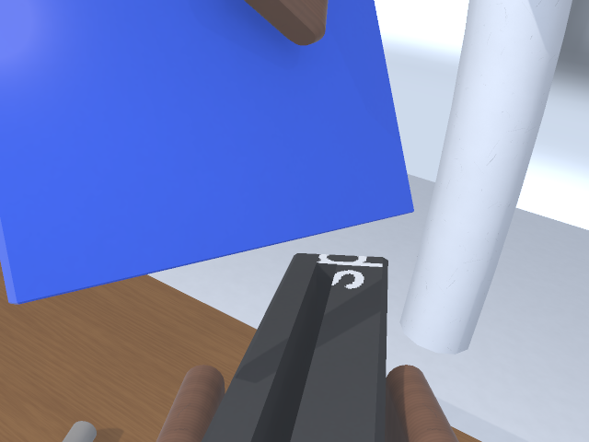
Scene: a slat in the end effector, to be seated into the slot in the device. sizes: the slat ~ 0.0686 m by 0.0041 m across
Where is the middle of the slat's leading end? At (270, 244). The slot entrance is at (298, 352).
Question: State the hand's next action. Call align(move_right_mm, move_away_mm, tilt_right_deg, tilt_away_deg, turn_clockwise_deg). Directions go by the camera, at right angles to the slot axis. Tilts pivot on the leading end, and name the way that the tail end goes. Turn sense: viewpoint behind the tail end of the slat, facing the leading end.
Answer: align(3.7, -3.1, 9, -18, -36)

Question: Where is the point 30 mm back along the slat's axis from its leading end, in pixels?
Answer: (232, 46)

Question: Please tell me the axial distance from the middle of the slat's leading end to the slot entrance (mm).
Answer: 17 mm

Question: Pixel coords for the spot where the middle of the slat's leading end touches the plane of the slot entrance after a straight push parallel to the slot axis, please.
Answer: (274, 342)
